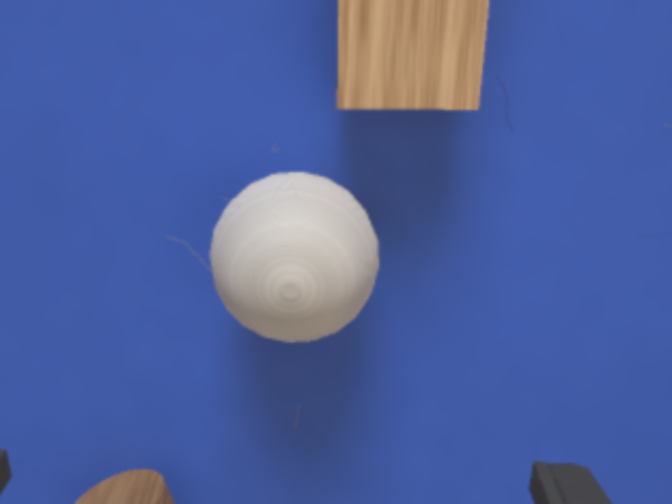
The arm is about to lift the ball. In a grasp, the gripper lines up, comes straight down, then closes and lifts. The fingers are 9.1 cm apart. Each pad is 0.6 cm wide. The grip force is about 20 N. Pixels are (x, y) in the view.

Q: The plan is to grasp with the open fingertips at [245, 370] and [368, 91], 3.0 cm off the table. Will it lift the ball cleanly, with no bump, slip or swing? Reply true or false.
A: true
